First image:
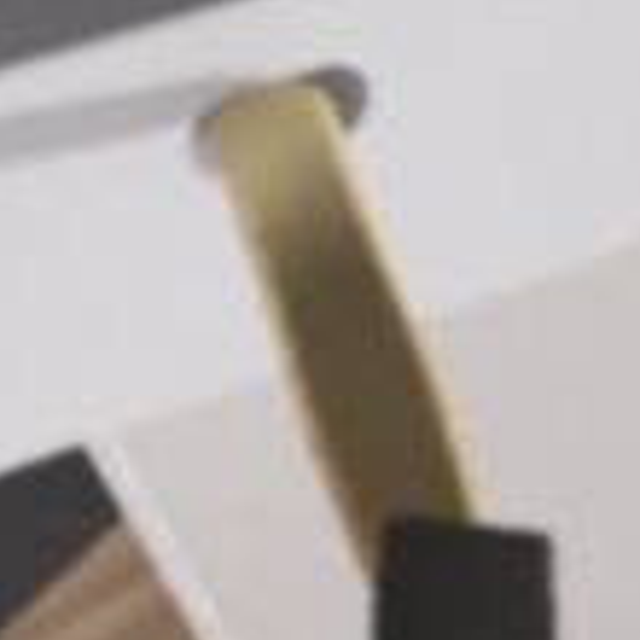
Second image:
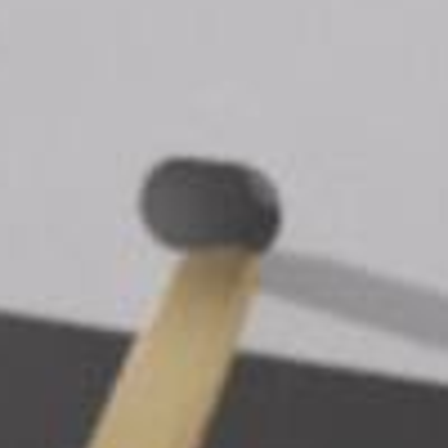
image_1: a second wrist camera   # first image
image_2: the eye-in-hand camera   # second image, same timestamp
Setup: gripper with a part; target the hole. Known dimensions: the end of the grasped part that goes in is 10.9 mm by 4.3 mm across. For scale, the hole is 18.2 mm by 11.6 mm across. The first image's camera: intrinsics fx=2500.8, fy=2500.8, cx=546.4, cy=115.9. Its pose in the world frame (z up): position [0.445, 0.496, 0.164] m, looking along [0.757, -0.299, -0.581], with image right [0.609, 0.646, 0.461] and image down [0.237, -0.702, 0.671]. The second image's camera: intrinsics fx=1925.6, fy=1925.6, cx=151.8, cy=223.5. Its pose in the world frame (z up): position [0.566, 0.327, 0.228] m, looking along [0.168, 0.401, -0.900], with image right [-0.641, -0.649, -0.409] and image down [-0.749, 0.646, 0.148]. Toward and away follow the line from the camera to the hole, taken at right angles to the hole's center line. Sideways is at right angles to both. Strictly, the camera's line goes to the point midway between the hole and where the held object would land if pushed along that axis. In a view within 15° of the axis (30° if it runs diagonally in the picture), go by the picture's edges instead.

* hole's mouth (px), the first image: [279, 123]
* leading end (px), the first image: [259, 96]
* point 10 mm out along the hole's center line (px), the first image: [324, 199]
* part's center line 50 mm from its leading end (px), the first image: [383, 440]
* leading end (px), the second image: [221, 257]
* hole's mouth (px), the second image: [209, 208]
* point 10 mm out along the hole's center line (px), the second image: [175, 220]
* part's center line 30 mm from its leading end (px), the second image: [168, 388]
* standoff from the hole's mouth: 0.9 mm
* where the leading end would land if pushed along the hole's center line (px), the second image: [224, 255]
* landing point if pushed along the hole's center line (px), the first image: [255, 89]

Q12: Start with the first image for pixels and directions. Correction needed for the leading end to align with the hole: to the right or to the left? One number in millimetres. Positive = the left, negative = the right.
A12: -0.3

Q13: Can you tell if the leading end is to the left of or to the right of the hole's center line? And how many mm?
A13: left, 0.3 mm

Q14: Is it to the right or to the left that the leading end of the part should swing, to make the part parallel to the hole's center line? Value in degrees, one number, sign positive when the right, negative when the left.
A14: -5.6

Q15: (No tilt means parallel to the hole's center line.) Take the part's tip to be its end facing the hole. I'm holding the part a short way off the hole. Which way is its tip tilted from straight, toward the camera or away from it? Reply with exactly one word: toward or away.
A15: away

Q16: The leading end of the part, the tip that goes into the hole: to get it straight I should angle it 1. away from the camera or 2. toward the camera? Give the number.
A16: 2

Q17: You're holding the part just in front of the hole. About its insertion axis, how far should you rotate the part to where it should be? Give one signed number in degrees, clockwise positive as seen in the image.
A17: +9.2°

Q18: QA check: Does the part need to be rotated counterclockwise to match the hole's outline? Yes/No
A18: No

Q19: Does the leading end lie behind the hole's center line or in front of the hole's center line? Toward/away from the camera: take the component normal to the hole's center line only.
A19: in front

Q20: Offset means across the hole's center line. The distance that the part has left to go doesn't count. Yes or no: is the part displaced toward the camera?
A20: Yes

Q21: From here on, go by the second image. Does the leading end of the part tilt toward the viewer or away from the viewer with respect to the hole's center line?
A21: away

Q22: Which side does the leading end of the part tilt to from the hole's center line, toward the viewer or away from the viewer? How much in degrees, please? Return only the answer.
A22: away, 3.2°
